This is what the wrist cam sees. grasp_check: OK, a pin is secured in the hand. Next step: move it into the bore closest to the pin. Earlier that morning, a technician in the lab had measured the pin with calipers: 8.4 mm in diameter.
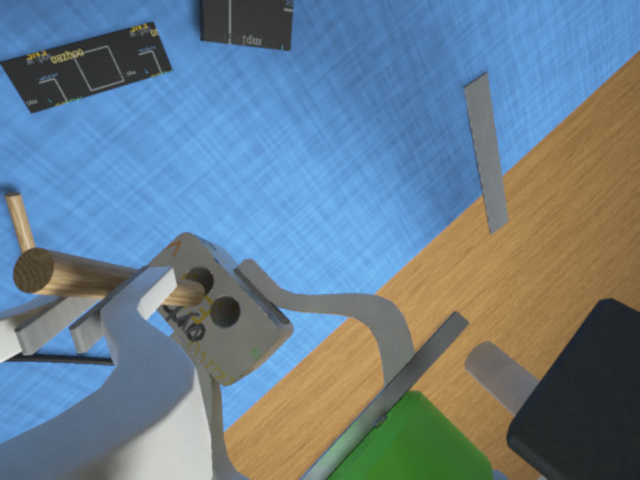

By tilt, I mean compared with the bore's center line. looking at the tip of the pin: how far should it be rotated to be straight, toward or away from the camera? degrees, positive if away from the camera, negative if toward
+4°
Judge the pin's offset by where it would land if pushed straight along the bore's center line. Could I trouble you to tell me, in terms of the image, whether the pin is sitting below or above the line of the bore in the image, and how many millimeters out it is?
Below, 4 mm
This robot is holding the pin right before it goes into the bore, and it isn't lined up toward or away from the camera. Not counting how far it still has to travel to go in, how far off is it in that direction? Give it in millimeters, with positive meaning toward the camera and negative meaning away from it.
+2 mm
